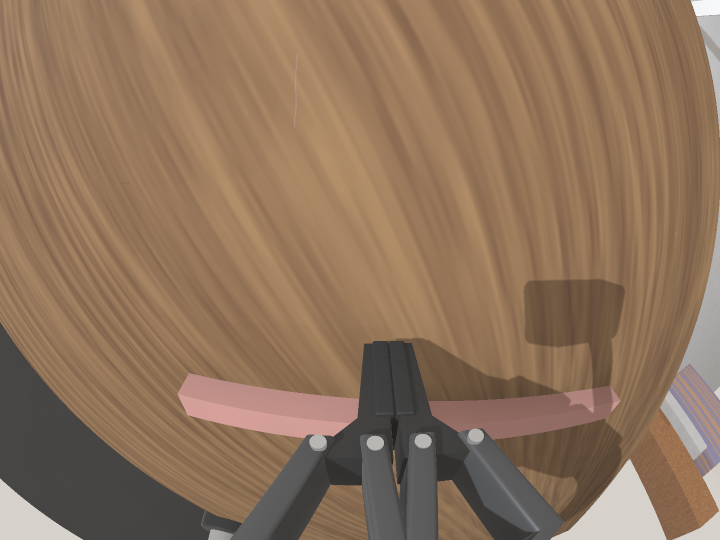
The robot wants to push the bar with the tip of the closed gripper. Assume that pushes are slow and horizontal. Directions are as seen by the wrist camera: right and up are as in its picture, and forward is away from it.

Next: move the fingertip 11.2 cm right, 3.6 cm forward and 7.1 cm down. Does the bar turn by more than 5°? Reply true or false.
true

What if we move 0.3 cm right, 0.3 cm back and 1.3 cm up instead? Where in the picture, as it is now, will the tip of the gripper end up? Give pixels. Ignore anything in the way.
(395, 332)

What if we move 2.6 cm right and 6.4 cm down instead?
(437, 480)

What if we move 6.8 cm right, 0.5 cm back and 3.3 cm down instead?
(529, 422)

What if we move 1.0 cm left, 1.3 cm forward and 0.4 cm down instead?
(361, 362)
